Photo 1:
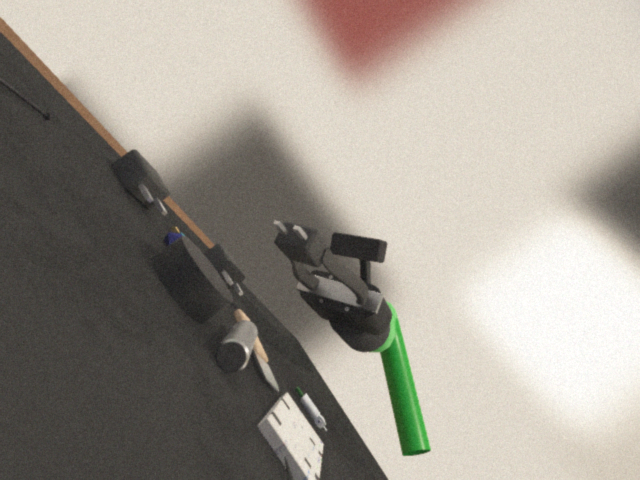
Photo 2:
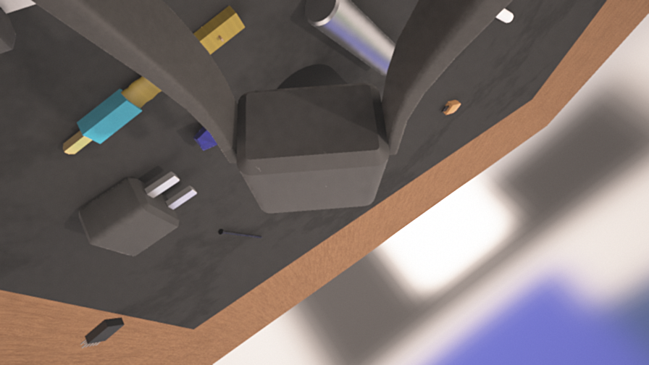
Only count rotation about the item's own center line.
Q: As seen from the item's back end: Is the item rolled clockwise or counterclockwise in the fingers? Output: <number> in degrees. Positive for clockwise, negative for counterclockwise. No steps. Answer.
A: -2

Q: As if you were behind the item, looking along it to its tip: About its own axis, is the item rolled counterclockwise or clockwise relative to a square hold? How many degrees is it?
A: counterclockwise, 2°

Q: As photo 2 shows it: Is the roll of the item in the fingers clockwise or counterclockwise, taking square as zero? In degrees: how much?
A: counterclockwise, 2°
